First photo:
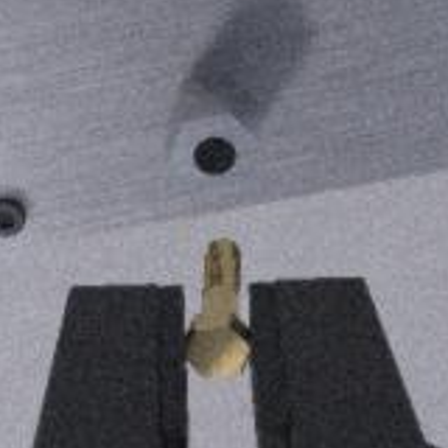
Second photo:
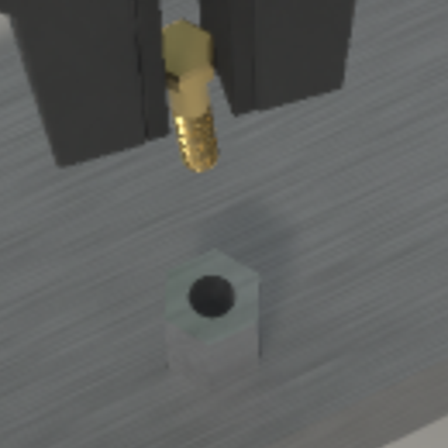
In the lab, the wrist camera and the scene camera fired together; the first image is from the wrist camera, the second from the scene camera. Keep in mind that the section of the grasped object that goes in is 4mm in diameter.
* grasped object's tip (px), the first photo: (222, 253)
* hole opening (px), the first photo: (214, 156)
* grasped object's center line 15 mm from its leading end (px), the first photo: (219, 320)
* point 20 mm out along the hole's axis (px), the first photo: (220, 229)
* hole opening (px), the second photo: (212, 296)
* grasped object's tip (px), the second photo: (200, 156)
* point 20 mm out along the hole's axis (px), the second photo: (207, 213)
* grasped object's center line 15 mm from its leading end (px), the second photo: (186, 81)
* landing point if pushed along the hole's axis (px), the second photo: (207, 282)
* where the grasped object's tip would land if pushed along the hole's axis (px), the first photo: (214, 142)

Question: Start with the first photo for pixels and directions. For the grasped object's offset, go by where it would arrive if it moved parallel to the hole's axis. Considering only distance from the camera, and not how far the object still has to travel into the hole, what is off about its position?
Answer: It is too close to the camera

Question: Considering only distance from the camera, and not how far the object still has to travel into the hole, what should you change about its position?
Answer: Move it farther from the camera

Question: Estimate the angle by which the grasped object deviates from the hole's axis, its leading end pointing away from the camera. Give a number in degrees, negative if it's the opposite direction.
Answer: 1

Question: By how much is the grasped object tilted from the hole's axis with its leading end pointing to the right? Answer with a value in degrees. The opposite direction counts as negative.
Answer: 3

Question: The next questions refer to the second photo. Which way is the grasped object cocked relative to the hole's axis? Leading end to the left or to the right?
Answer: right

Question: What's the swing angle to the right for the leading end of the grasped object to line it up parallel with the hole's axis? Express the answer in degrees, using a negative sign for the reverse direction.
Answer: -4
